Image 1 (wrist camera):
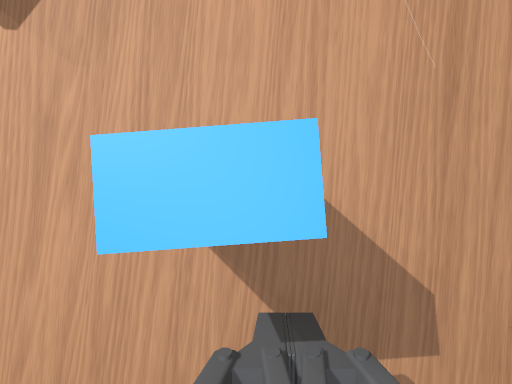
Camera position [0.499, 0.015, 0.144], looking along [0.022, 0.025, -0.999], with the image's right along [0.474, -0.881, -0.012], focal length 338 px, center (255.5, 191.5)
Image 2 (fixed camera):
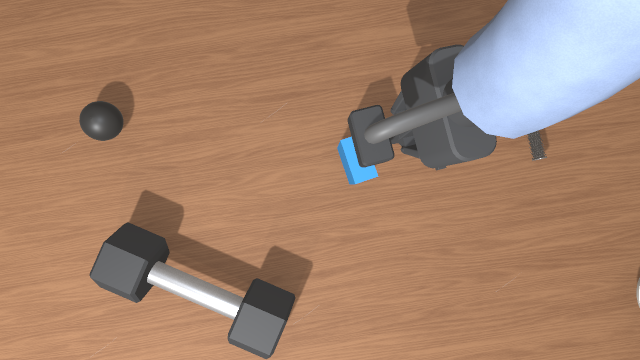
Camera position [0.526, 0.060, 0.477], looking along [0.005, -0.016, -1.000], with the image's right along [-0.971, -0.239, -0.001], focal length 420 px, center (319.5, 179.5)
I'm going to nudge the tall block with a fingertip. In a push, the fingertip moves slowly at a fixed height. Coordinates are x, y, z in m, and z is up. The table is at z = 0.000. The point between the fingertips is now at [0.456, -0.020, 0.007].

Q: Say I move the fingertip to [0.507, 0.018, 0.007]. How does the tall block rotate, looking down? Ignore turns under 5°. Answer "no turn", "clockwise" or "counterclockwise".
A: counterclockwise
